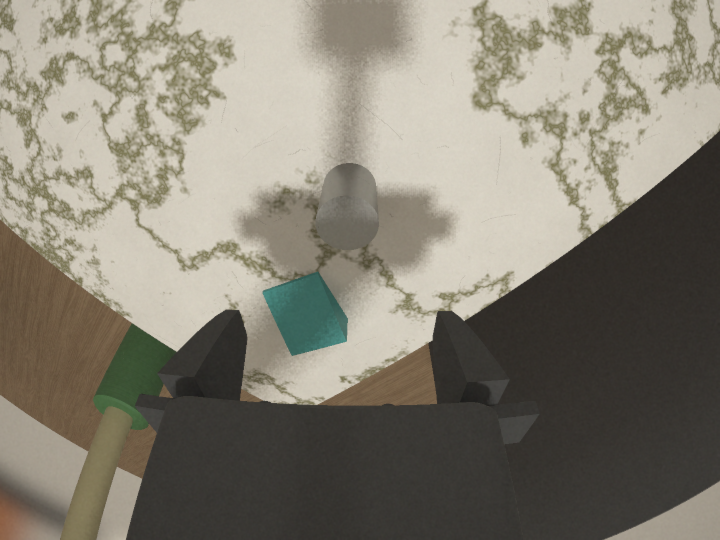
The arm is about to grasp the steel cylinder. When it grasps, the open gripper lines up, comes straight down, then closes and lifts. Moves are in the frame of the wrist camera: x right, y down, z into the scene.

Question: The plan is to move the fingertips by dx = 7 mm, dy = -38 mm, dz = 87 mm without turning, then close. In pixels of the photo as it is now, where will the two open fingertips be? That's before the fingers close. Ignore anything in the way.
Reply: (295, 245) and (418, 245)

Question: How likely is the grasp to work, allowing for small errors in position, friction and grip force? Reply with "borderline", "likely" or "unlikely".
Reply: unlikely

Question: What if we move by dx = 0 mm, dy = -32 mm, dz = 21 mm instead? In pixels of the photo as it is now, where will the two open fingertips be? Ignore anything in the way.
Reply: (256, 249) and (426, 249)

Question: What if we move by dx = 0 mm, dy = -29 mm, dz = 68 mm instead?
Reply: (278, 258) and (412, 258)

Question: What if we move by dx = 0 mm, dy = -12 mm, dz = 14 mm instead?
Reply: (251, 293) and (428, 293)

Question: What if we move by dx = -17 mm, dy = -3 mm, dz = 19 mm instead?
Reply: (222, 310) and (389, 312)

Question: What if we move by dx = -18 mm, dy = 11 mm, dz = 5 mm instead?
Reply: (210, 343) and (390, 347)

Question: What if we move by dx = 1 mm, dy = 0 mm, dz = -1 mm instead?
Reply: (245, 323) and (437, 324)

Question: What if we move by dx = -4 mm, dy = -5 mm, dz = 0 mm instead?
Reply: (234, 310) and (425, 312)
